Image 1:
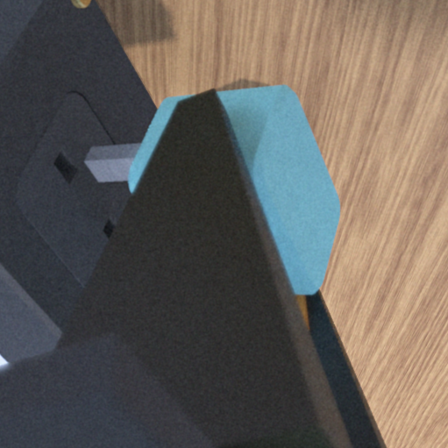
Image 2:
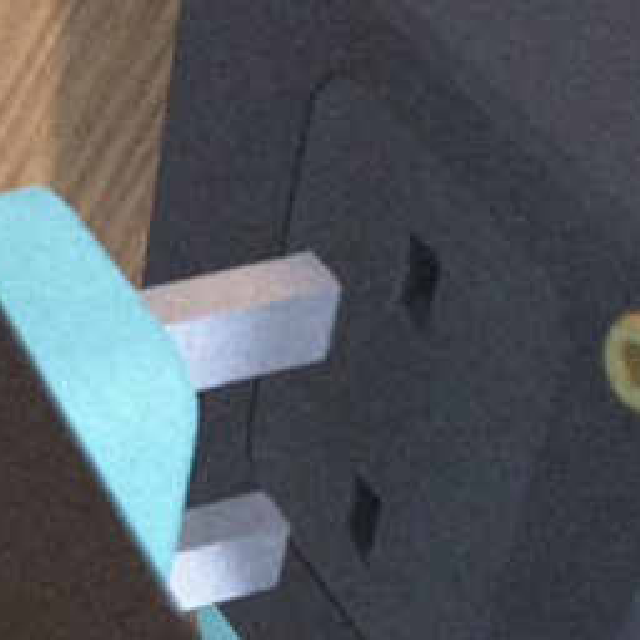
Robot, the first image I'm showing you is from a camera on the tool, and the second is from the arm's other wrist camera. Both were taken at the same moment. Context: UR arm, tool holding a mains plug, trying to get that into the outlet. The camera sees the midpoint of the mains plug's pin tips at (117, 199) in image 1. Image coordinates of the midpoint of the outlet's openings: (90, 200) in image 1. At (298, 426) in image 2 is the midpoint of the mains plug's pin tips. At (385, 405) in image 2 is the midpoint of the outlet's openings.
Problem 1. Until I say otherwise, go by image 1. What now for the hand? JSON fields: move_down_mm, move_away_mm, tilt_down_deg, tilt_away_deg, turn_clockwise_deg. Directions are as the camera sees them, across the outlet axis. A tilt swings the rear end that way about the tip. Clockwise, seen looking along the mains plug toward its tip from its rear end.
{"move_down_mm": 0.1, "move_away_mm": -0.1, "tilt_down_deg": 0, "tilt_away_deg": 0, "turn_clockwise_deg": 0}
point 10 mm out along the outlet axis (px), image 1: (128, 199)
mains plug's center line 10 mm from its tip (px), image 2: (173, 456)
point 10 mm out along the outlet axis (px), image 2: (263, 435)
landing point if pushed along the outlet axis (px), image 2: (385, 404)
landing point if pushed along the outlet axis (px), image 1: (90, 200)

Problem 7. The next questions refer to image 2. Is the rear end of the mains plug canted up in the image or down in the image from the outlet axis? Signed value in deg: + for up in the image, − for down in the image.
0.0
